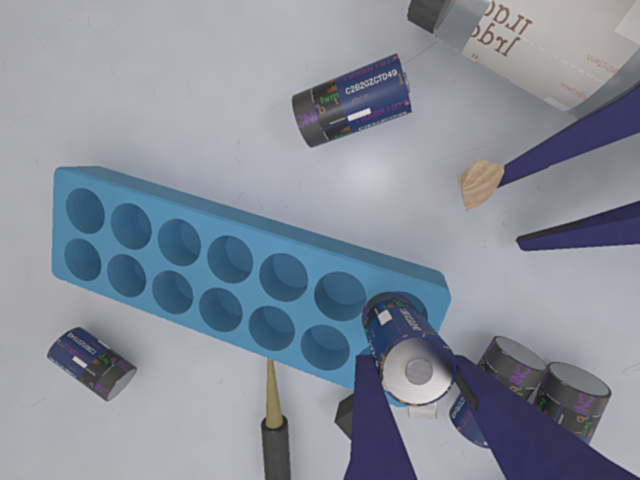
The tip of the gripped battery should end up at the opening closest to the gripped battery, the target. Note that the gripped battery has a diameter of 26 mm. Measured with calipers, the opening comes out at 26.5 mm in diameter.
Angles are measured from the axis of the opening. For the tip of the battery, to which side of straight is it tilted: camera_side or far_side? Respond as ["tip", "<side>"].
["tip", "far_side"]

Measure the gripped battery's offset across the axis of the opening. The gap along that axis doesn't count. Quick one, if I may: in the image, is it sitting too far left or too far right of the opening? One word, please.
left

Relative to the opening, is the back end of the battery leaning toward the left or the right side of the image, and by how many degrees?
Toward the right side, 13 degrees

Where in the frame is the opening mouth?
(399, 316)

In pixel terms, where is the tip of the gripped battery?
(388, 317)

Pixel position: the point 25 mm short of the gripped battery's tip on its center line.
(400, 339)

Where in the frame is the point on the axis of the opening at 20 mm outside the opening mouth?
(398, 337)

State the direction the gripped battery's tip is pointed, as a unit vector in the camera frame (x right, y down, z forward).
[0.00, -0.13, 0.99]

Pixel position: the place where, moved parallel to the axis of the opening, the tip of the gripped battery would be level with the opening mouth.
(388, 315)
